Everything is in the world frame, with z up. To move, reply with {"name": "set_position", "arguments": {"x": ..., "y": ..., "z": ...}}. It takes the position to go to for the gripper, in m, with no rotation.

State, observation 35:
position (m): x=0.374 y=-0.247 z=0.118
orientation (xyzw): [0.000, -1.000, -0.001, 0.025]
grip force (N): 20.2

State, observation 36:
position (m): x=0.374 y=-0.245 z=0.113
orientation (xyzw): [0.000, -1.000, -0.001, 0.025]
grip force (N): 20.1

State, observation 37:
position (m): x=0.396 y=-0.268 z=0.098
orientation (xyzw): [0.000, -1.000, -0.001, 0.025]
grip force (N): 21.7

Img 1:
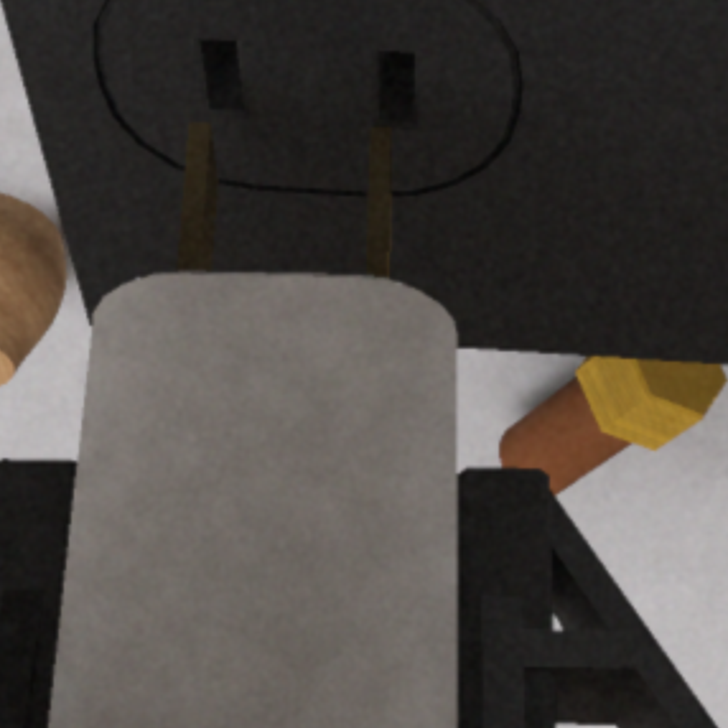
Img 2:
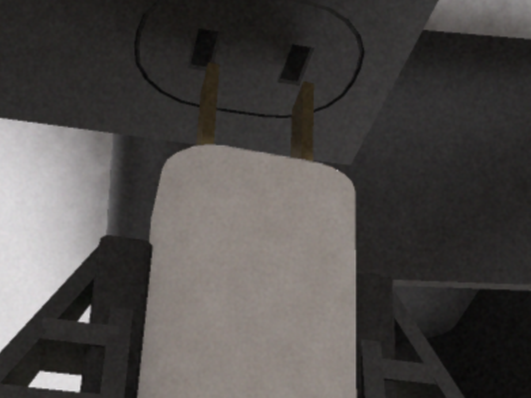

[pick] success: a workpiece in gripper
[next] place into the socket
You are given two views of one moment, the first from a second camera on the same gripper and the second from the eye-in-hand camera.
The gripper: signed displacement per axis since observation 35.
x=0.022 y=-0.021 z=-0.020
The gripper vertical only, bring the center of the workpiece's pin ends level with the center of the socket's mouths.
{"name": "set_position", "arguments": {"x": 0.396, "y": -0.268, "z": 0.093}}
